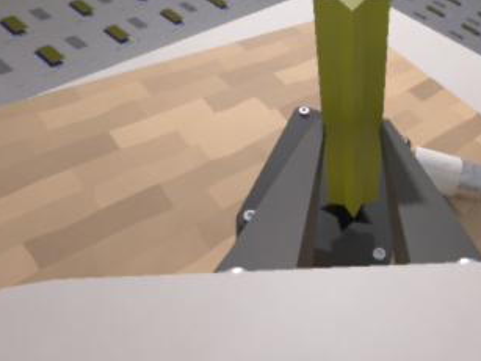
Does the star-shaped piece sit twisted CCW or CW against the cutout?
It sits twisted 15° CCW.
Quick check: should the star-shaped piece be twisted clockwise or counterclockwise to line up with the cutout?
clockwise
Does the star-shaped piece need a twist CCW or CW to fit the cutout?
It needs a 15° twist CW.
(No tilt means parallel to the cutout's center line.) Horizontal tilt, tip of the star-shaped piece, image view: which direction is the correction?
Left
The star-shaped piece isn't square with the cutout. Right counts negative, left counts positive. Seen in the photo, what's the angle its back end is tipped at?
10°
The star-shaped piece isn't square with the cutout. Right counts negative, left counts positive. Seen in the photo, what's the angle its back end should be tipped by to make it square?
-10°
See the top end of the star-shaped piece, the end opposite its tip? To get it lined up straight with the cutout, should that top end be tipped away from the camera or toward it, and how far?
Away from the camera, 5 degrees.
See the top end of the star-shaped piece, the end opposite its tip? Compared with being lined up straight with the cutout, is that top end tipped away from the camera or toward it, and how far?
Toward the camera, 5 degrees.
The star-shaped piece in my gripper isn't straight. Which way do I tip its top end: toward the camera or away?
Away from the camera.
